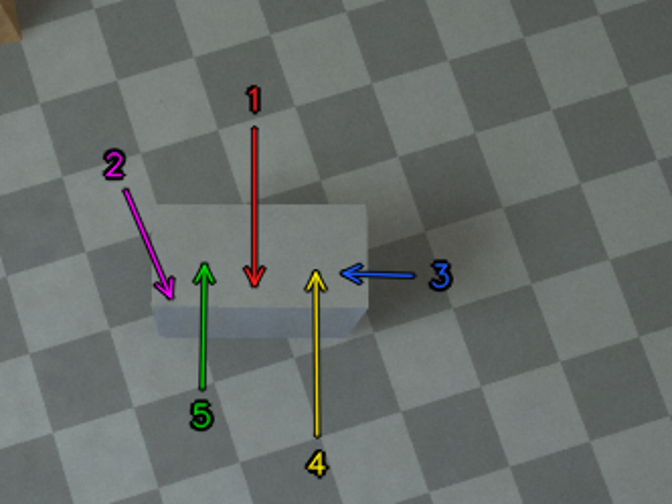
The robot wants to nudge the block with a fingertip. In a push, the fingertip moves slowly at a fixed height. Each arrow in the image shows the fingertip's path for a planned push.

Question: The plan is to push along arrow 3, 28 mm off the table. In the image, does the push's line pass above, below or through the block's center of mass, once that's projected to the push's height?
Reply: Through it

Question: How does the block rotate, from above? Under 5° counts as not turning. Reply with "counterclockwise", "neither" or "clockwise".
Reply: neither
